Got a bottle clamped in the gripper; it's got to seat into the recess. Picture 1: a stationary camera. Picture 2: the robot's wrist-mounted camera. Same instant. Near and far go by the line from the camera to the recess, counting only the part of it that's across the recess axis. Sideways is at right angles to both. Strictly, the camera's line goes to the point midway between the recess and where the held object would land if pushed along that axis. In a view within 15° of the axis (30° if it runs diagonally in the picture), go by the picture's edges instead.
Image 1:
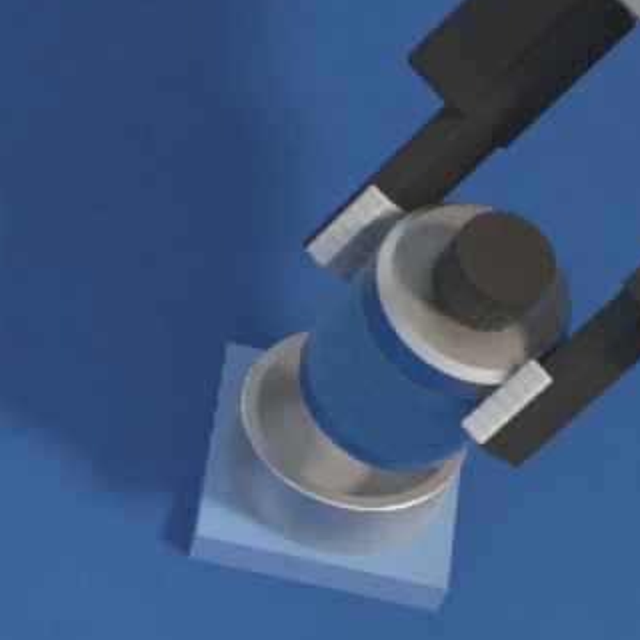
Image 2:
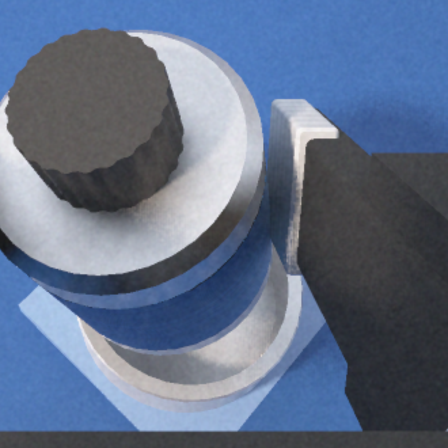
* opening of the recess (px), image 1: (355, 415)
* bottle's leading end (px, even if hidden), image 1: (386, 389)
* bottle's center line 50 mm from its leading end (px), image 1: (490, 274)
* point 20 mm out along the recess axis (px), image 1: (380, 359)
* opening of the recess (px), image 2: (187, 279)
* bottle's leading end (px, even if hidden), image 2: (166, 249)
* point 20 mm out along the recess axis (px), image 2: (194, 247)
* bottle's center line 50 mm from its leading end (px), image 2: (100, 125)
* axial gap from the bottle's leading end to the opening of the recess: 16.4 mm
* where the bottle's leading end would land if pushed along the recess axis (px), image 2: (163, 274)
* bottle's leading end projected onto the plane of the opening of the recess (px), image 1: (366, 434)
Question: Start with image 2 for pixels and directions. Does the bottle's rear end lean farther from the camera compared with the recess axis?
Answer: no
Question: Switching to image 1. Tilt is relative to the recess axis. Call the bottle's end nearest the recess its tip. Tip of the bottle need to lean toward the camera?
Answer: Yes
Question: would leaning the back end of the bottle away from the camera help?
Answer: yes
